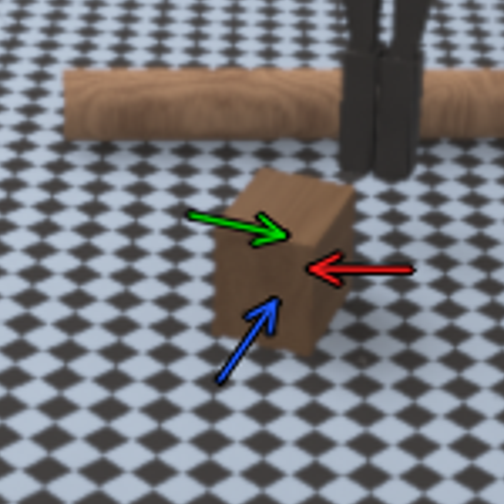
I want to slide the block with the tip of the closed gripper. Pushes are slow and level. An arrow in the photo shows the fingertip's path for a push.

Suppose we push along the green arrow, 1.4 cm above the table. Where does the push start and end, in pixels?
From (190, 215) to (283, 235)

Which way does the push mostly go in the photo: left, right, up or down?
right

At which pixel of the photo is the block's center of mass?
(284, 260)

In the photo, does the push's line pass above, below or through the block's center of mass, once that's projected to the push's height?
Above it

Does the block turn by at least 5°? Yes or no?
Yes
